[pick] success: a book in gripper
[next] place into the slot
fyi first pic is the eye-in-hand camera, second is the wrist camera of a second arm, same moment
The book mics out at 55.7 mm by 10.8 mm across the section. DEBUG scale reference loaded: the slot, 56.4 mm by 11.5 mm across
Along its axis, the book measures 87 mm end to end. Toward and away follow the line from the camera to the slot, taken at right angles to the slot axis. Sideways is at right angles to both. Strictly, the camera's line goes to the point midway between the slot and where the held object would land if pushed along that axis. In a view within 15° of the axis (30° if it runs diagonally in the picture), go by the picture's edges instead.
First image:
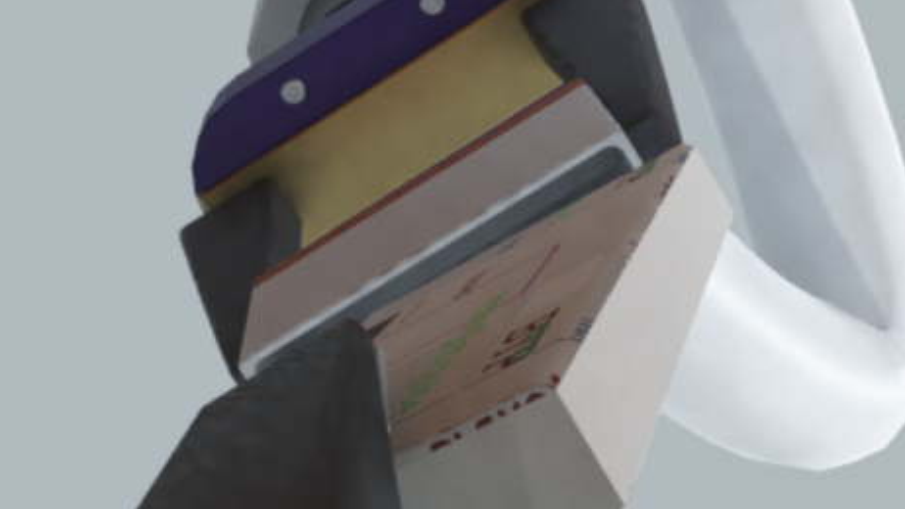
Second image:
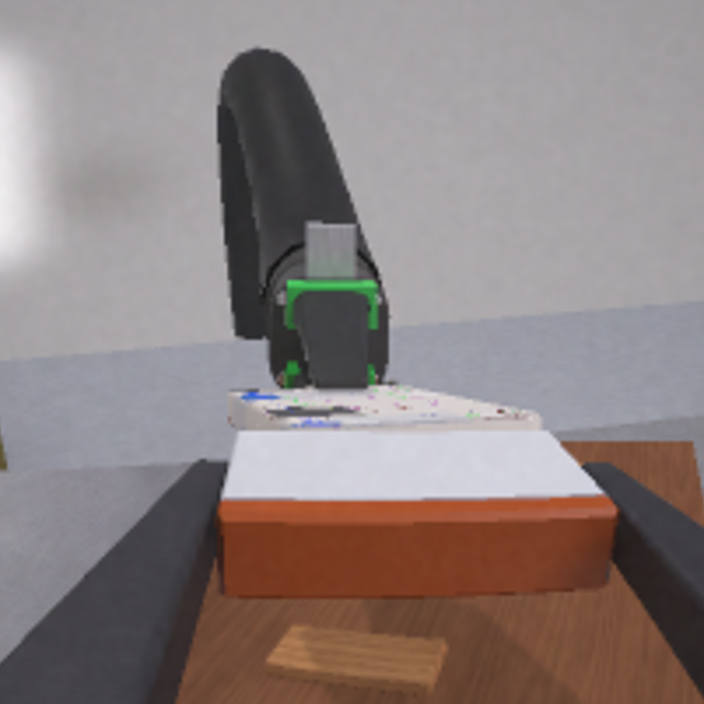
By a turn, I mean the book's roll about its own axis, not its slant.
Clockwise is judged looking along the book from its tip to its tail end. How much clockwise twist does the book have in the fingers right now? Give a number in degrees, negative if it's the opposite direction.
+1
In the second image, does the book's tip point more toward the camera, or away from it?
toward
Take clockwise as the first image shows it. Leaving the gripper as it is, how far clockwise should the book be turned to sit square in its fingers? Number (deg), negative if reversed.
+1
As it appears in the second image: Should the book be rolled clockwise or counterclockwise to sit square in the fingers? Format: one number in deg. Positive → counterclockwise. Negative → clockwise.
+1
